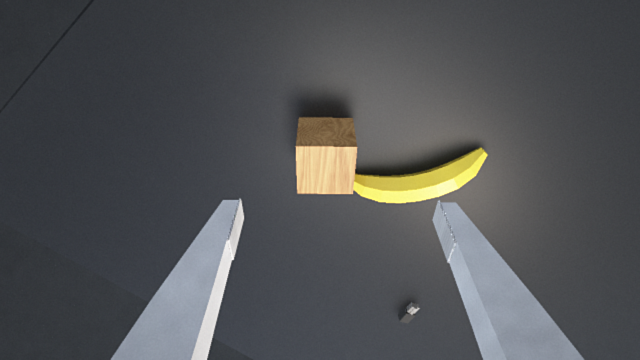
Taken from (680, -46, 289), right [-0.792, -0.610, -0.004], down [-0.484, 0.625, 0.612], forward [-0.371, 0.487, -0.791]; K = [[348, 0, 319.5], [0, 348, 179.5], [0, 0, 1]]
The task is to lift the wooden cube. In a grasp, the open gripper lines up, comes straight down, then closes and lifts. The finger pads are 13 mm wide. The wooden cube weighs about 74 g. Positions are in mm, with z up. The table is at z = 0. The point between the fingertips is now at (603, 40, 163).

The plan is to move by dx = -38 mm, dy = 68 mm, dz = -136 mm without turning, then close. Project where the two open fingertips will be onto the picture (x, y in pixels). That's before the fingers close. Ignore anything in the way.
(267, 170) and (368, 171)

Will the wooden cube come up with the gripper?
Yes
